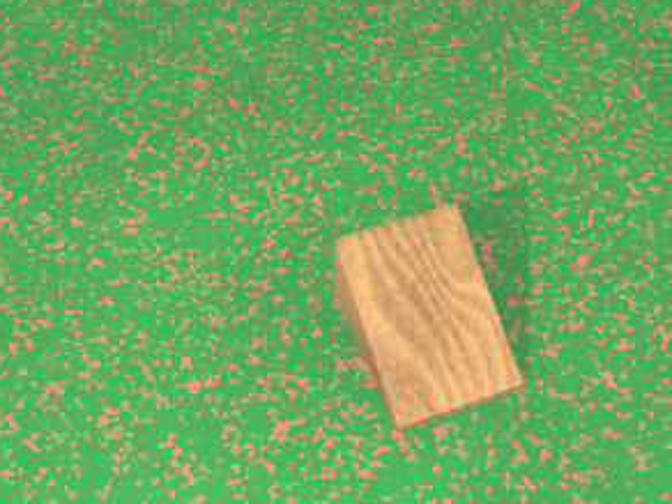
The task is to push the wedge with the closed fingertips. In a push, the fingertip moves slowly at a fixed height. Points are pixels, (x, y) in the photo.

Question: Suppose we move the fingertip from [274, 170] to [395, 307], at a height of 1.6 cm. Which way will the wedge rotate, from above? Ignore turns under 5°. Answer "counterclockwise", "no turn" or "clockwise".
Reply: counterclockwise
